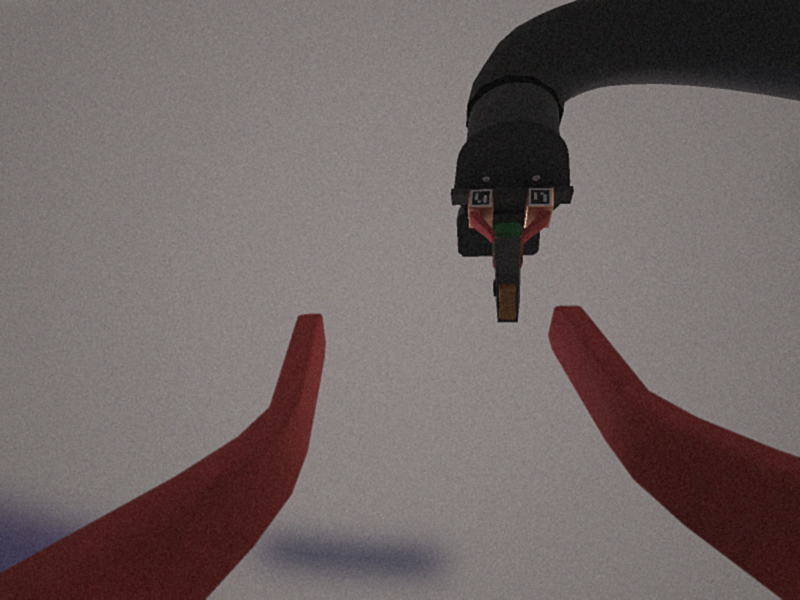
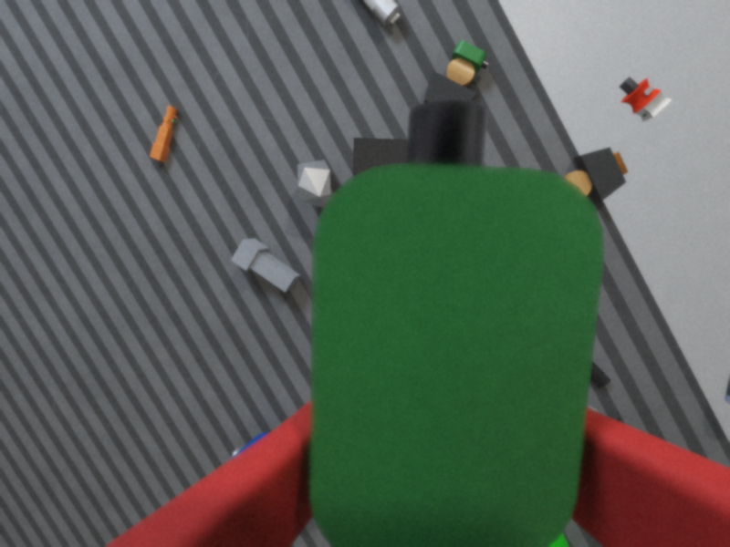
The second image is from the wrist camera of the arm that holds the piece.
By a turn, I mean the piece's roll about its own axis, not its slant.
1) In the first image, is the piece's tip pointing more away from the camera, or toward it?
Toward
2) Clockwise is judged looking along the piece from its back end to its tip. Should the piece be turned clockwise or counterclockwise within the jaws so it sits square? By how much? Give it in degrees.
Counterclockwise, 3°
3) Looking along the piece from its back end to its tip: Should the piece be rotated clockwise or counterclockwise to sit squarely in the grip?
Counterclockwise
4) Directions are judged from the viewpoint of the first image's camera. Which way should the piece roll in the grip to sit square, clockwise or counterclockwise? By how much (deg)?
Clockwise, 3°
